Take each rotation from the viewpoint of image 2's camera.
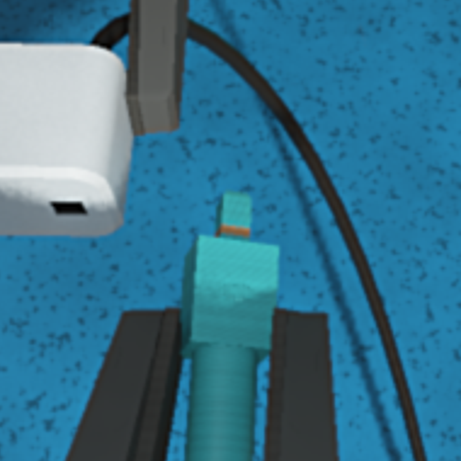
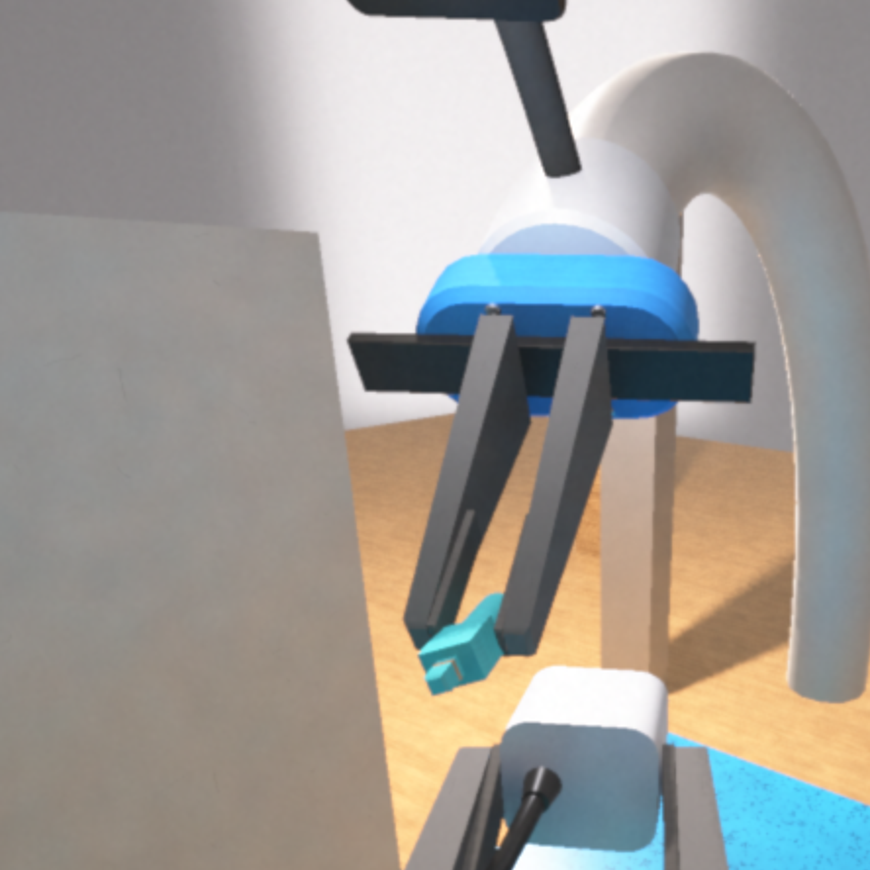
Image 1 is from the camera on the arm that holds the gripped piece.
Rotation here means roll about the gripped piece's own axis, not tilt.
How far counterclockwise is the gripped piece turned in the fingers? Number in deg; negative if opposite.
19
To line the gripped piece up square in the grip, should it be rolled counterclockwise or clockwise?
Clockwise
